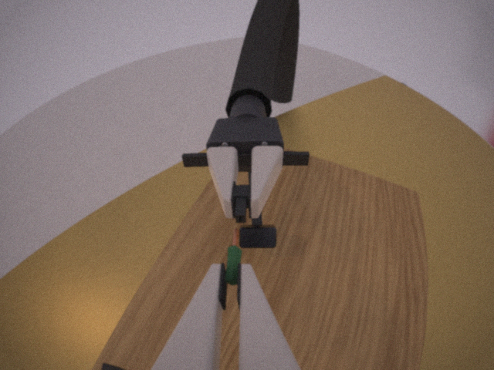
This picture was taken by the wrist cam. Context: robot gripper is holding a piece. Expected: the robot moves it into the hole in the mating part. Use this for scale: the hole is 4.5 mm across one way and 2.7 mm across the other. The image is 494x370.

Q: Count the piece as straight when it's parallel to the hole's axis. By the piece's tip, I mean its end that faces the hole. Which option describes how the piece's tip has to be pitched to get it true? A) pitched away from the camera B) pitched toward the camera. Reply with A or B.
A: A
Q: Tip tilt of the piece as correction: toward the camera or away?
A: As correction, the tip should be tilted 2° away from the camera.
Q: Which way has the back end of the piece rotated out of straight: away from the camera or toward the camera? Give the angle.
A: Away from the camera, 2°
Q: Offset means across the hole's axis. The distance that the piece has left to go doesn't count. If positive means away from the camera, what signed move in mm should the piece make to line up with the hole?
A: -5.8 mm
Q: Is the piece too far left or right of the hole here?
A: left
